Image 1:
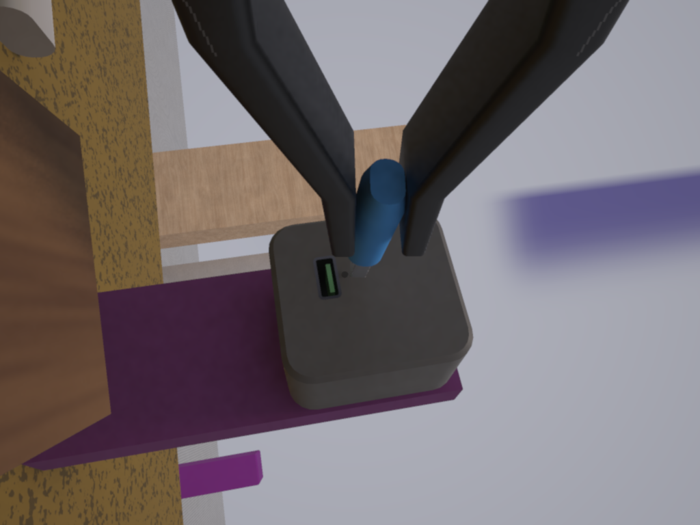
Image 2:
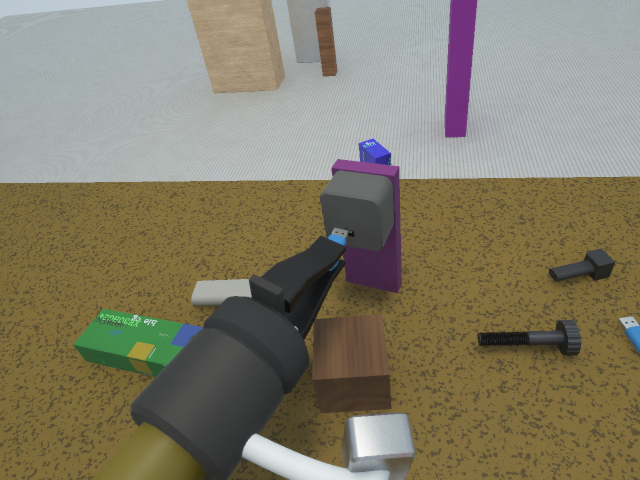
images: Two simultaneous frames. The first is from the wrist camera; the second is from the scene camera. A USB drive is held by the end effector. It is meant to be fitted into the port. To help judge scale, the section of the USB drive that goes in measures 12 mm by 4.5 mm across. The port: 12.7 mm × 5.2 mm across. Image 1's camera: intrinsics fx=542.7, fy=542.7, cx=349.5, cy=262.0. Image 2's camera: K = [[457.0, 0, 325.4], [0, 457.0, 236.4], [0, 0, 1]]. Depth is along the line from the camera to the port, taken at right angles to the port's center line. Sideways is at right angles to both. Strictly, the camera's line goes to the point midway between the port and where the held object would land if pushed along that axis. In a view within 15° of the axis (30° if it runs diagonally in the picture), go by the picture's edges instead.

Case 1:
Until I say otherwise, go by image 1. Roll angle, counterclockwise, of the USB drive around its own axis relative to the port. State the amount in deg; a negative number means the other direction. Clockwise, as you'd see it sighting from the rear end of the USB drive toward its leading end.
-9

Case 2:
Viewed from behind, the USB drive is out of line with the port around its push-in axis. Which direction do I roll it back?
Counterclockwise

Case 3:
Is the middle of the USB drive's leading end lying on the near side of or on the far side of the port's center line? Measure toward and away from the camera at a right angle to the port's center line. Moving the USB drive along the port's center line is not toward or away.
far side

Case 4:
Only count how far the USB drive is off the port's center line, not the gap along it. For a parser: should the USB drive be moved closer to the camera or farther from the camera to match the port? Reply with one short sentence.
It should be moved closer to the camera.

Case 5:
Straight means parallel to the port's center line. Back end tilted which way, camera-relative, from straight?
Toward the camera.

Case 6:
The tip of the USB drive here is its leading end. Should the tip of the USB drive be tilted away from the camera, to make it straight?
No

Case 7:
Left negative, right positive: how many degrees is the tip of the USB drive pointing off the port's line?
-6°

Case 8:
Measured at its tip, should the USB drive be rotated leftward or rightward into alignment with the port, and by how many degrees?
Rightward, 6°

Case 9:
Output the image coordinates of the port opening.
[327, 277]

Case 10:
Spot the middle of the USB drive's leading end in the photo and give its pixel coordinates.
[357, 258]

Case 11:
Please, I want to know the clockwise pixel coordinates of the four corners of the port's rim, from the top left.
[315, 260], [332, 257], [339, 294], [321, 297]

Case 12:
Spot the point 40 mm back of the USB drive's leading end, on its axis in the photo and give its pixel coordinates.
[383, 191]

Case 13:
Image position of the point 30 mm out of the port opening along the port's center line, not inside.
[327, 224]

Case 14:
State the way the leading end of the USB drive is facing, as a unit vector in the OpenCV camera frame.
[-0.13, 0.36, 0.92]

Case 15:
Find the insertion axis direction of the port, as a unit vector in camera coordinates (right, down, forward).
[-0.04, 0.47, 0.88]

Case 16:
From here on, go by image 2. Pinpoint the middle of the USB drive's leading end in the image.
[341, 231]

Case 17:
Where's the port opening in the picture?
[346, 232]

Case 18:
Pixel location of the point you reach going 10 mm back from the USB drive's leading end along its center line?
[338, 238]

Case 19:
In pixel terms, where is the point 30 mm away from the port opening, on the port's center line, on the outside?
[333, 256]

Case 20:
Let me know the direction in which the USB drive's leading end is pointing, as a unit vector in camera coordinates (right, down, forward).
[0.28, -0.59, 0.75]

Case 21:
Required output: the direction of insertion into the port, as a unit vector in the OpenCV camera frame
[0.39, -0.64, 0.66]

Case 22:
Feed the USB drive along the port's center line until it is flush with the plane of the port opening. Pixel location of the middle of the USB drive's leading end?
[345, 224]

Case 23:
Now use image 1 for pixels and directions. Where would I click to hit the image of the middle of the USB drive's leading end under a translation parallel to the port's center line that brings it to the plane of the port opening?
[356, 271]
